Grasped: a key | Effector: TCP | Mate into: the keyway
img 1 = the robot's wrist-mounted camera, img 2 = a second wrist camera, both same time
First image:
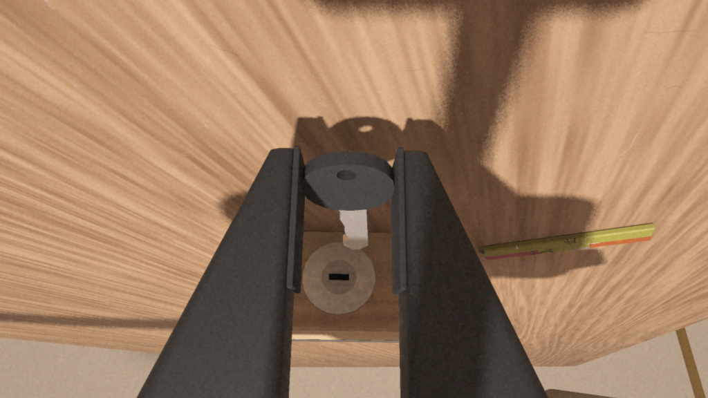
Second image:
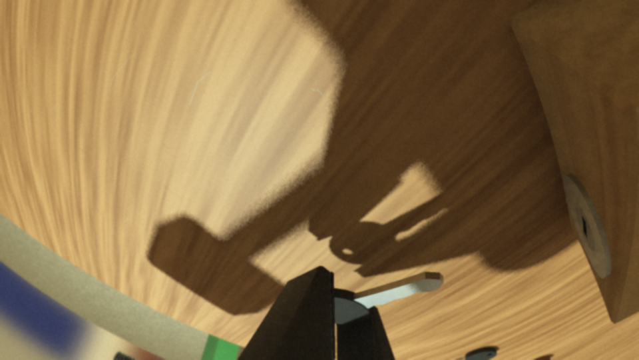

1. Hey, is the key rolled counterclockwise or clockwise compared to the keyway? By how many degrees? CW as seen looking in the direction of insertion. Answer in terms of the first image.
0°
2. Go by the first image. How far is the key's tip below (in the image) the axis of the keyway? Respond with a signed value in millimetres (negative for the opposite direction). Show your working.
Leading end at [355, 245], keyway at [338, 277]
Gap along the axis ≈ 40.2 mm
Pushed straight in, it lands at [353, 278]
Its miss has a component of 1.3 px down in the image
Scale that way ≈ 2.55 px/mm
Offset = 1.3 / 2.55 = 0.5 mm
Answer: 0.5
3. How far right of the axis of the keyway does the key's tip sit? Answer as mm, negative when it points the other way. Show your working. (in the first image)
Leading end at [355, 245], keyway at [338, 277]
Gap along the axis ≈ 40.2 mm
Pushed straight in, it lands at [353, 278]
Its miss has a component of 14.3 px right
Scale that way ≈ 2.59 px/mm
Offset = 14.3 / 2.59 = 5.5 mm
Answer: 5.5
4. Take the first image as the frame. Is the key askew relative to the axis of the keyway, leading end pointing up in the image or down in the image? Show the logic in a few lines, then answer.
Leading end at [355, 245]
30 mm back along its center line: [349, 197]
If it were straight, that would be at [358, 205]
The difference has a component of 8.1 px up in the image
At about 3.92 px/mm, that's 8.1 / 3.92 = 2.1 mm
Its rear end leans asin(2.1 / 30) = 4° that way, so its leading end points down in the image
Answer: Down
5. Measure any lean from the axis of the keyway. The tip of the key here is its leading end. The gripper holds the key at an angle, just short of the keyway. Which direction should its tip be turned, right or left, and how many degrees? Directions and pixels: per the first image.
Left, 4 degrees
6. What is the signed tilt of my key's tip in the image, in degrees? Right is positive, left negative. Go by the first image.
4°
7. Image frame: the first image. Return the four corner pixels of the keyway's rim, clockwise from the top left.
[328, 273], [349, 273], [349, 280], [328, 280]
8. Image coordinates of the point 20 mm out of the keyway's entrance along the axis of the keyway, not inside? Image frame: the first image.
[338, 262]
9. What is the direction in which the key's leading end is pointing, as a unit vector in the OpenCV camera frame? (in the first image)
[0.05, 0.46, 0.89]
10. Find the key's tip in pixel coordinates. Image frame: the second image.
[441, 277]
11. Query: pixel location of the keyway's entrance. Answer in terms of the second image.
[584, 227]
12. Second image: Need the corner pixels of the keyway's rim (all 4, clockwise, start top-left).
[581, 214], [586, 222], [587, 238], [583, 231]
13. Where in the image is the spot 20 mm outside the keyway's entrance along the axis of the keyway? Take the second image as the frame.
[517, 258]
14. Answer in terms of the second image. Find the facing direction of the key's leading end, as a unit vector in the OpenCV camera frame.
[0.72, -0.42, -0.56]
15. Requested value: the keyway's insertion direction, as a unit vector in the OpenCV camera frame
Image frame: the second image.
[0.77, -0.42, -0.48]
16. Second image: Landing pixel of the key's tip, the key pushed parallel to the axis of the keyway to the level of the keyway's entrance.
[584, 215]
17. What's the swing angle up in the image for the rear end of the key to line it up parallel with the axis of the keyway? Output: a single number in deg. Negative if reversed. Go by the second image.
-1
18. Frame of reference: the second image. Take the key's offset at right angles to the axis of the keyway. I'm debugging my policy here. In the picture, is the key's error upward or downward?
Upward
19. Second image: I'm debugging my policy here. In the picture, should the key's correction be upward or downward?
Downward
